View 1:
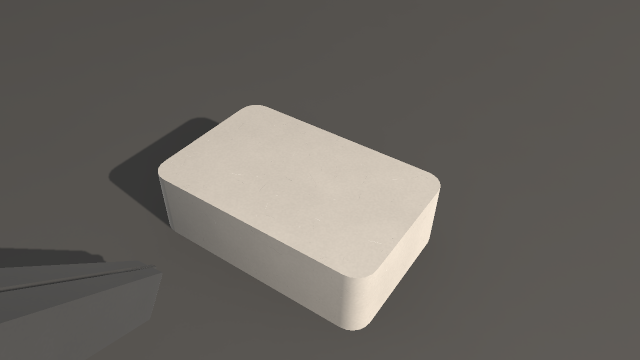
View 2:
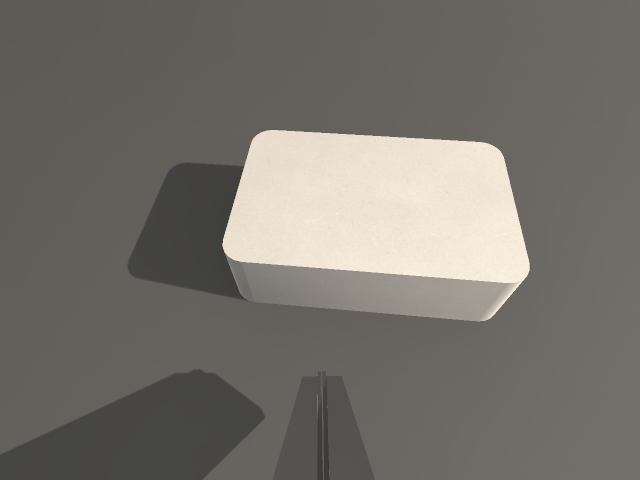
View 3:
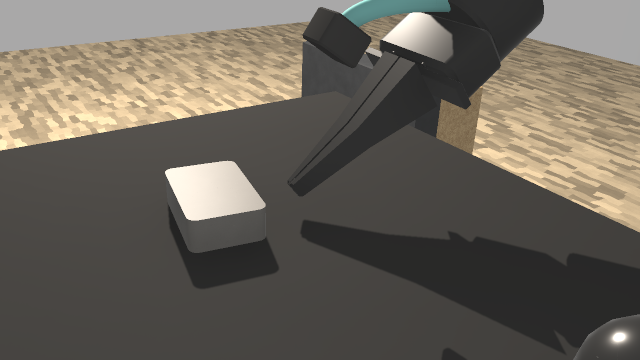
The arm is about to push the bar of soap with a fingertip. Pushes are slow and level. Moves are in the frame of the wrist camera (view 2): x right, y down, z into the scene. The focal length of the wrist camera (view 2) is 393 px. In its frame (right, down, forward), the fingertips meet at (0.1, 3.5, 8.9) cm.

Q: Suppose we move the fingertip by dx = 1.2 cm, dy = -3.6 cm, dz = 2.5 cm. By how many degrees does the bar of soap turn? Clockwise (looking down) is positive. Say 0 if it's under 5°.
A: 0

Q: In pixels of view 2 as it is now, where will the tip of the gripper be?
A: (363, 238)

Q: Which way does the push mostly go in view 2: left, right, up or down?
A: up

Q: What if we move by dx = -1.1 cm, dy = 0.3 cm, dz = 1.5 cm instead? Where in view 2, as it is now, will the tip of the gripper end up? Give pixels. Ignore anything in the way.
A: (278, 386)
